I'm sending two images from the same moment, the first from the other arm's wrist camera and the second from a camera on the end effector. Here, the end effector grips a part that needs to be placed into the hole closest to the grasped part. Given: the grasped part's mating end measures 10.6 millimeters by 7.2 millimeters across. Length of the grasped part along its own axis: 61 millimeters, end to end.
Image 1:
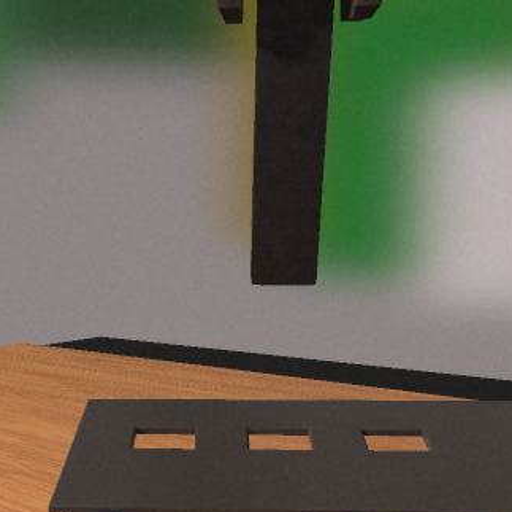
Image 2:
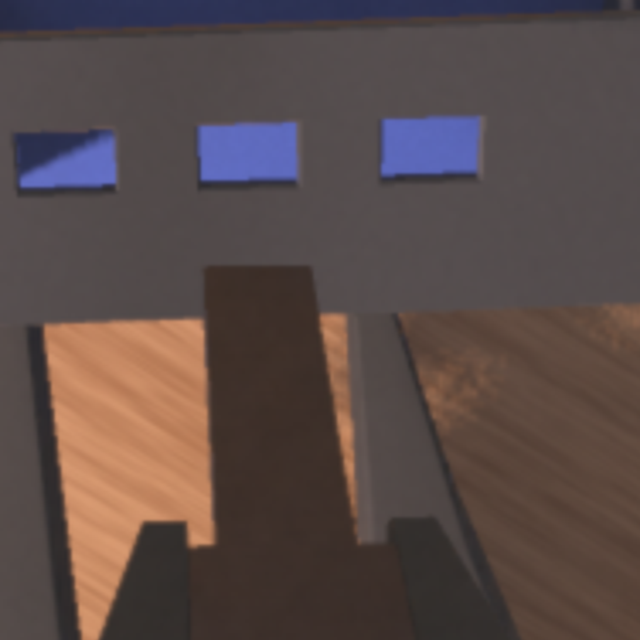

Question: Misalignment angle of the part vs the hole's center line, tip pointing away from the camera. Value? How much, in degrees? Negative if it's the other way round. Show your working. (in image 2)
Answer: If it were straight, the part would be seen about 33° from end-on
It's seen about 33° from end-on
Its back end leans 33 - 33 = 0°
Final answer: 0
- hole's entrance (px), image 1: (279,437)
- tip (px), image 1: (282,279)
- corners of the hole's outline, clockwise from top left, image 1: (248,427), (308,427), (313,448), (249,448)
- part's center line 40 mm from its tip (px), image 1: (294,10)
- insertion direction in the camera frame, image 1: [0.01, 0.91, 0.42]
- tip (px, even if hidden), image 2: (256,294)
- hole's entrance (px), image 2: (248,156)
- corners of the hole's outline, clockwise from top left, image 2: (199,127), (297,124), (297,185), (201,188)
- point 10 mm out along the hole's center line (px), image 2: (253,200)
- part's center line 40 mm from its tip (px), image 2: (287,596)
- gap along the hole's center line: 29.7 mm
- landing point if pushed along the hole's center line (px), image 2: (241,151)
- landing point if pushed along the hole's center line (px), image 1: (275,435)
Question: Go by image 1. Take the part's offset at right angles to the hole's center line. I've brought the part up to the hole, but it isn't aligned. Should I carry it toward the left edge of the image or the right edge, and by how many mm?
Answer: The right edge, 0.8 mm
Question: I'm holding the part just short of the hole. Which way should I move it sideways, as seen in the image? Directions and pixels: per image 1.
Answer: Right.
